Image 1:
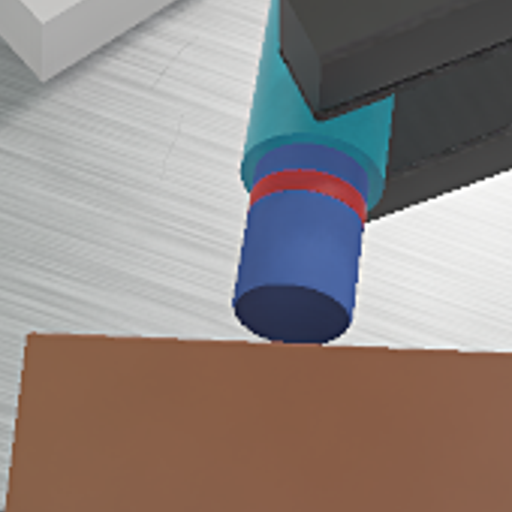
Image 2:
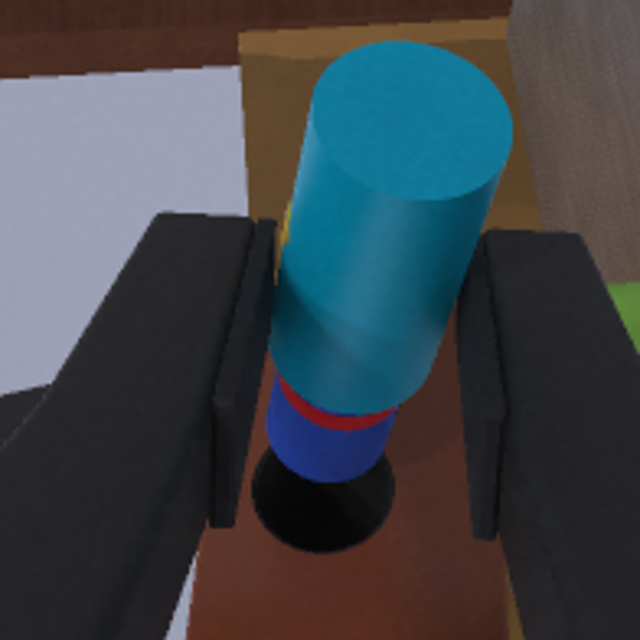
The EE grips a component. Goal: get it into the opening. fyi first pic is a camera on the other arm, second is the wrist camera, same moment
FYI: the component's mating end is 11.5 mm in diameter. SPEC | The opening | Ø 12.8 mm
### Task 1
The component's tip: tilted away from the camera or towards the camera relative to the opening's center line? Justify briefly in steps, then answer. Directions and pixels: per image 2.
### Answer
If it were straight, the component would be seen about 33° from end-on
It's seen about 28° from end-on
Its back end leans 33 - 28 = 5° towards the camera, so its tip points away from the camera
Final answer: away
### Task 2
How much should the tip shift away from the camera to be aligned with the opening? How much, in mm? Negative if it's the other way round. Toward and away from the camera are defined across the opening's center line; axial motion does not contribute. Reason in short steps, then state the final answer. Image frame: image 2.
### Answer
Image 2: tip at [326, 426], opening at [323, 486]
Image 1: tip at [291, 316], opening at [308, 389]
Let g be the gap along the axis, d the offset away from image 2's camera, and s the offset to the right in image 2
s ≈ 0.2 mm
In image 2 it looks 5.3 mm out along the axis: 0.51 g + 0.86 d = 5.3
In image 1 it looks 6.8 mm out along the axis: 0.93 g + 0.02 d - 0.36 s = 6.8
Solving: g = 7.4 mm, d = 1.8 mm
Final answer: -1.8
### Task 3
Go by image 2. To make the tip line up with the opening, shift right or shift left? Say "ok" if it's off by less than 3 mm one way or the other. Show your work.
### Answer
Tip at [326, 426], opening at [323, 486]
Gap along the axis ≈ 7.3 mm
Pushed straight in, it lands at [325, 469]
Its miss has a component of 1.8 px right
Scale that way ≈ 10.39 px/mm
Offset = 1.8 / 10.39 = 0.2 mm
Final answer: ok
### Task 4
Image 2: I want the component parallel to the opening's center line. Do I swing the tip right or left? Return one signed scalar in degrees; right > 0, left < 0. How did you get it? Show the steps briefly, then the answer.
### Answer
Tip at [326, 426]
30 mm back along its center line: [377, 242]
If it were straight, that would be at [332, 211]
The difference has a component of 45.7 px right
At about 12.61 px/mm, that's 45.7 / 12.61 = 3.6 mm
Its back end leans asin(3.6 / 30) = 7° that way, so its tip points left
Final answer: 7
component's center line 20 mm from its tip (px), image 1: [316, 148]
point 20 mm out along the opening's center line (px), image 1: [314, 197]
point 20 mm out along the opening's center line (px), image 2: [326, 360]
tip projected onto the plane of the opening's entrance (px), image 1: [288, 388]
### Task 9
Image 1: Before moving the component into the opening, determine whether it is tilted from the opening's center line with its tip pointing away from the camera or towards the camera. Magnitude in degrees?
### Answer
towards, 7 deg
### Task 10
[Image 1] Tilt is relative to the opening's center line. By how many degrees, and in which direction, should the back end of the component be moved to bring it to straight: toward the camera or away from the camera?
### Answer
7°, toward the camera
